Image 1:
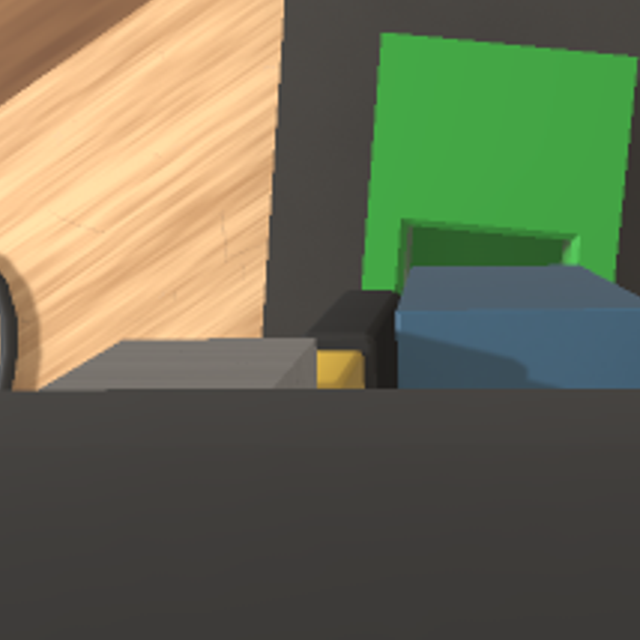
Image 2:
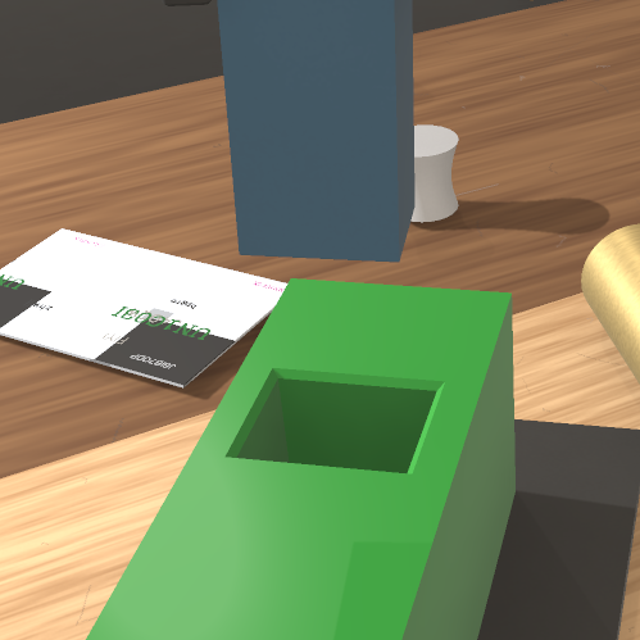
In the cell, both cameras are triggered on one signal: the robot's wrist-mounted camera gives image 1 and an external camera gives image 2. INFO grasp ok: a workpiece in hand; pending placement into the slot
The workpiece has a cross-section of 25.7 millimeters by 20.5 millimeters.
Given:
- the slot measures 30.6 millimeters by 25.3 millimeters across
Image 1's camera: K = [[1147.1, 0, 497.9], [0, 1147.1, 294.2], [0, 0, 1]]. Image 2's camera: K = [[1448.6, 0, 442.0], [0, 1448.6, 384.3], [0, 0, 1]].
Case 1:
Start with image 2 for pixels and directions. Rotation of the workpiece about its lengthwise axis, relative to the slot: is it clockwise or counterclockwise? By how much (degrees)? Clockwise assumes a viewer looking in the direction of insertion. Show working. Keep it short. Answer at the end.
Across its tip, its midline runs from (252, 227) to (407, 234)
Matched to the slot, that would run from (254, 223) to (406, 237)
So it's rolled about 6° counterclockwise
=> counterclockwise, 6°
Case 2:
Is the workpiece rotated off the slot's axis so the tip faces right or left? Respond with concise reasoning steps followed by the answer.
Tip at (329, 230)
30 mm back along its center line: (321, 53)
If it were straight, that would be at (312, 56)
The difference has a component of 8.8 px right
At about 6.57 px/mm, that's 8.8 / 6.57 = 1.3 mm
Its tail end leans asin(1.3 / 30) = 2° that way, so its tip points left
=> left
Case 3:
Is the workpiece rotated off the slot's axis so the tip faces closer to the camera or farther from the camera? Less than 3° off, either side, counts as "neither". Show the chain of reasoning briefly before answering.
If it were straight, the workpiece would be seen about 62° from end-on
It's seen about 64° from end-on
Its tail end leans 64 - 62 = 2° farther from the camera, so its tip points closer to the camera
=> neither
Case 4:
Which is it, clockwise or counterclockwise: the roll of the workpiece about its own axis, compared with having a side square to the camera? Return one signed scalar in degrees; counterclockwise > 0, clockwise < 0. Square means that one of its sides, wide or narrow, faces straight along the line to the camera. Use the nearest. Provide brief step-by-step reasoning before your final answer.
Across its tip, its midline runs from (252, 227) to (407, 234)
Square to the camera, that would run from (251, 233) to (408, 227)
So it's rolled about 11° clockwise
=> -11
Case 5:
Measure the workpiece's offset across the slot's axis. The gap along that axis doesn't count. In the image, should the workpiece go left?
Yes
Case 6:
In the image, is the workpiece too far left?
No
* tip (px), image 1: (496, 332)
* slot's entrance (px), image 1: (484, 301)
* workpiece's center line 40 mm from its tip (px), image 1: (513, 374)
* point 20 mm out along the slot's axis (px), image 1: (484, 317)
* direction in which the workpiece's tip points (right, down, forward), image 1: [-0.05, -0.09, 0.99]
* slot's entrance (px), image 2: (338, 418)
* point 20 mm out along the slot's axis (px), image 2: (328, 322)
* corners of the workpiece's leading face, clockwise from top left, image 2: (265, 200), (415, 207), (399, 263), (239, 255)
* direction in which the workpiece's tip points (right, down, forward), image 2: [0.00, 0.84, 0.54]
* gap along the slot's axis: 37.7 mm
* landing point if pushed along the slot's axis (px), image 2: (348, 417)
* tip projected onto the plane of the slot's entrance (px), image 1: (493, 299)
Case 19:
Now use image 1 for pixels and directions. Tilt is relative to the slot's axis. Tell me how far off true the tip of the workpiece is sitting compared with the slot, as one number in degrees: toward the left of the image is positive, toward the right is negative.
2°
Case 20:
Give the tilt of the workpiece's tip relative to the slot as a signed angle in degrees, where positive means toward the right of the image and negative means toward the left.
-2°
